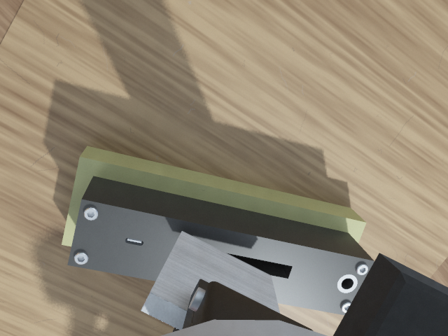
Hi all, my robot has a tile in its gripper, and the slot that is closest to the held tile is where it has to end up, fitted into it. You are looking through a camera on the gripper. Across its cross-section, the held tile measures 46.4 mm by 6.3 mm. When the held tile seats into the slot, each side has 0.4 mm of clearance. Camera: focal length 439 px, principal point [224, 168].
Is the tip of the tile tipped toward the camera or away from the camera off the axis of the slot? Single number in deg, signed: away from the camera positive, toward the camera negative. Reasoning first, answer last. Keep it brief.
Tip at [223, 259]
30 mm back along its center line: [221, 281]
If it were straight, that would be at [233, 295]
The difference has a component of 15.3 px toward the camera
At about 2.18 px/mm, that's 15.3 / 2.18 = 7.0 mm
Its tail end leans asin(7.0 / 30) = 13° that way, so its tip points away from the camera
So: 13
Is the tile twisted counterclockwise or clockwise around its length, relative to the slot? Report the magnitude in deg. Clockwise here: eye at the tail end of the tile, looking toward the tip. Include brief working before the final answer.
Across its tip, its midline runs from [178, 236] to [268, 281]
Matched to the slot, that would run from [175, 245] to [271, 272]
So it's rolled about 11° clockwise
So: Clockwise, 11°
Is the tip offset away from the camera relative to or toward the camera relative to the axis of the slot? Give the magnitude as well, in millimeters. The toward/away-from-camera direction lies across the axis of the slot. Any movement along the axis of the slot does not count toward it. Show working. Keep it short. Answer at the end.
Tip at [223, 259], slot at [246, 263]
Gap along the axis ≈ 9.4 mm
Pushed straight in, it lands at [221, 249]
Its miss has a component of 21.0 px toward the camera
Scale that way ≈ 1.81 px/mm
Offset = 21.0 / 1.81 = 11.6 mm
So: Toward, 11.6 mm
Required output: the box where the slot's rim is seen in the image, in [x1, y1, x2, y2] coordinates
[198, 248, 292, 278]
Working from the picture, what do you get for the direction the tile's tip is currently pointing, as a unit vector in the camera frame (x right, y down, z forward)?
[0.03, -0.09, 1.00]
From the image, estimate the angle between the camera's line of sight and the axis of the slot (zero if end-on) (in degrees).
31°
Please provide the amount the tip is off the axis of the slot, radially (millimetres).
15.1 mm
